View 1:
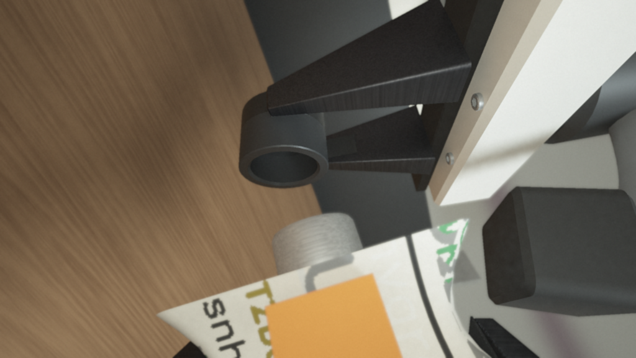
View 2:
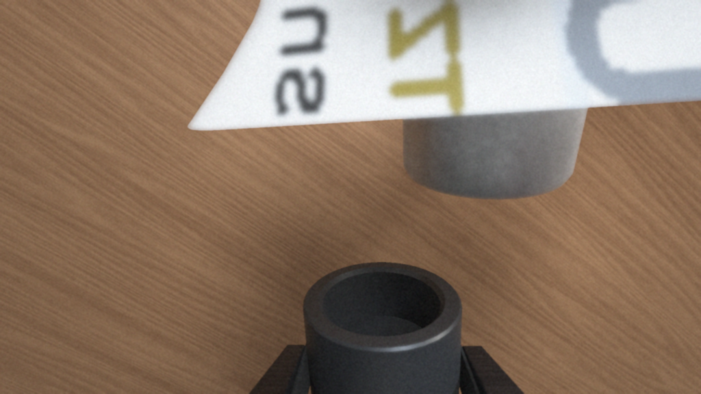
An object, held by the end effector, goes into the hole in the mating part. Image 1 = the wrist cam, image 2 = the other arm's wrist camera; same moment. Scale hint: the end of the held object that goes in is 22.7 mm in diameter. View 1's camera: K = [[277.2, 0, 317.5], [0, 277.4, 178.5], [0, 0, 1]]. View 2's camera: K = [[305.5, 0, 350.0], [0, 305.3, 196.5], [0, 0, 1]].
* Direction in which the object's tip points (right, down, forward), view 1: [-0.27, -0.86, 0.44]

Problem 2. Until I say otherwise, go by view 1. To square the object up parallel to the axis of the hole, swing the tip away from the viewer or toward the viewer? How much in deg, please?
2 degrees toward
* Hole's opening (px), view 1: (284, 170)

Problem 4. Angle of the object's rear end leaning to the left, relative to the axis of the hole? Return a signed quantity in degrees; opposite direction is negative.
-12

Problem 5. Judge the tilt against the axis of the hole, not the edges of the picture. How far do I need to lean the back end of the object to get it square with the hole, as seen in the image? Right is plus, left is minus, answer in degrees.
-12°

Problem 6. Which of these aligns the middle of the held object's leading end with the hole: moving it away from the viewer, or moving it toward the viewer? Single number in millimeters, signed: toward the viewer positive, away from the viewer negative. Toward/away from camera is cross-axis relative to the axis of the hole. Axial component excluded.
-18

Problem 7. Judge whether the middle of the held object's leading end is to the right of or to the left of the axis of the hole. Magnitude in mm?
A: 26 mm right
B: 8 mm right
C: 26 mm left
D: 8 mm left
B

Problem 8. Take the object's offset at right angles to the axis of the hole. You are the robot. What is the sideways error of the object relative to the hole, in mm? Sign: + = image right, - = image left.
+8 mm
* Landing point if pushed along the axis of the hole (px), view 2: (472, 332)
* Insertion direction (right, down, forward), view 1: [-0.07, -0.89, 0.44]
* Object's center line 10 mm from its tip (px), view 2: (486, 99)
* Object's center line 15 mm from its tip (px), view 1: (328, 287)
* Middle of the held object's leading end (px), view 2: (480, 168)
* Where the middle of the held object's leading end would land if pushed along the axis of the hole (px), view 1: (306, 142)
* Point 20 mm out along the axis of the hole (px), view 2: (377, 204)
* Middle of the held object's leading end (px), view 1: (312, 230)
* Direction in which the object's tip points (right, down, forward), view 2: [0.09, 0.91, 0.41]
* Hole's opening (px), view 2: (380, 294)
